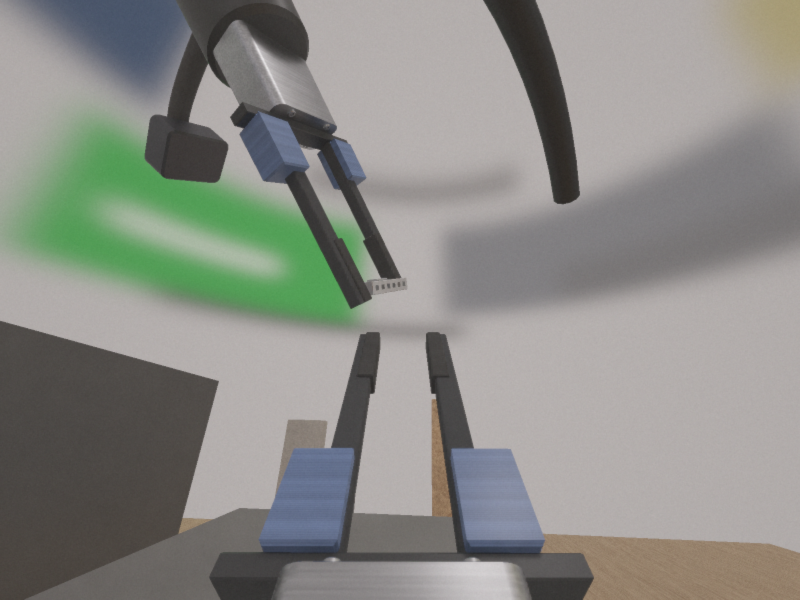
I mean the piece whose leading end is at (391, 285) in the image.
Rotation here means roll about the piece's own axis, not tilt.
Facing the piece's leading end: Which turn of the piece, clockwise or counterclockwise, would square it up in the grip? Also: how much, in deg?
8 degrees counterclockwise
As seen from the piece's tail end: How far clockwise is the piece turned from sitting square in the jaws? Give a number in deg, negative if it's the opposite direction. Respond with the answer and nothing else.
-8
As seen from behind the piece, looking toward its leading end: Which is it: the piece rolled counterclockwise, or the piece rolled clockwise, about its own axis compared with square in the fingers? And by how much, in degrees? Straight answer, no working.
8 degrees counterclockwise
